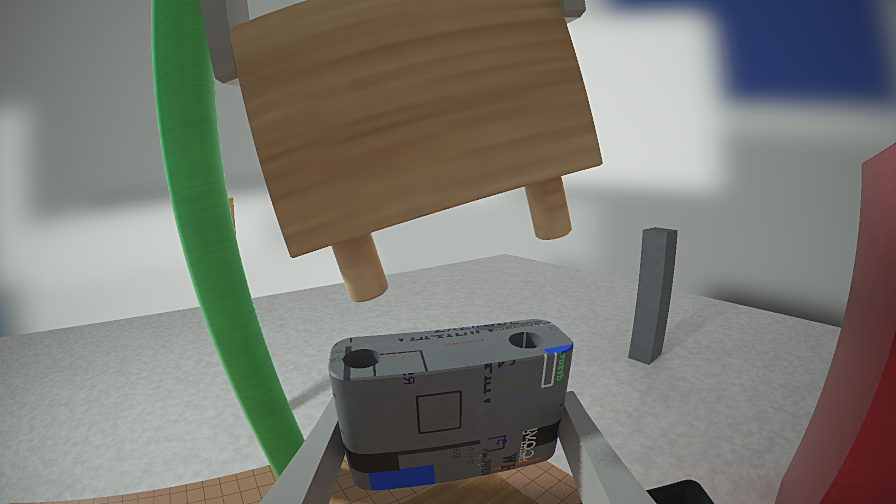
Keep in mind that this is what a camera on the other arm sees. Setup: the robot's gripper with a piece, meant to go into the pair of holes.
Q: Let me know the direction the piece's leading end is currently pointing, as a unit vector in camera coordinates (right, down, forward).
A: [0.26, 0.93, 0.26]
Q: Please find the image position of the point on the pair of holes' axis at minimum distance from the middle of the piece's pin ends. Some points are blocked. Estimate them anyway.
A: (446,256)
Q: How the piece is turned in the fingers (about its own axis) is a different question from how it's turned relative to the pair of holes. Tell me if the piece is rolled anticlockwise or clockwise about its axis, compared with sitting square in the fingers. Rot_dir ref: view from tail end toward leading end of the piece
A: anticlockwise
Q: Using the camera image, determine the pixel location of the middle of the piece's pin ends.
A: (466,263)
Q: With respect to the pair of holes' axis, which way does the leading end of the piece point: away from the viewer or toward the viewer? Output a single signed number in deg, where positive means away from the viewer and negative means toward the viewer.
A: 1
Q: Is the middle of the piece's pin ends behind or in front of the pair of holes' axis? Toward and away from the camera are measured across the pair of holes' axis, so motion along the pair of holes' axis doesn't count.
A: in front
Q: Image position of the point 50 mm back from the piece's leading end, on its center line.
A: (402,34)
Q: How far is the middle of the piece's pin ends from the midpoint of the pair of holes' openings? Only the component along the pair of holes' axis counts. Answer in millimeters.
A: 24.3 mm
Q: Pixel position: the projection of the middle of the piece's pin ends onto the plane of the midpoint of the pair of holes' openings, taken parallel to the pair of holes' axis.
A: (465,362)
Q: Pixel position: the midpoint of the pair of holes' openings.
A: (447,350)
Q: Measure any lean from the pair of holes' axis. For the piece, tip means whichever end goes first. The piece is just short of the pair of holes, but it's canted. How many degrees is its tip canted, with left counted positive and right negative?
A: -15°
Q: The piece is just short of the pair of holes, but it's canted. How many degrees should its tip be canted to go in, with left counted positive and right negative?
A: +15°
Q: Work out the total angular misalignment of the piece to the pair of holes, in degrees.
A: 15 degrees
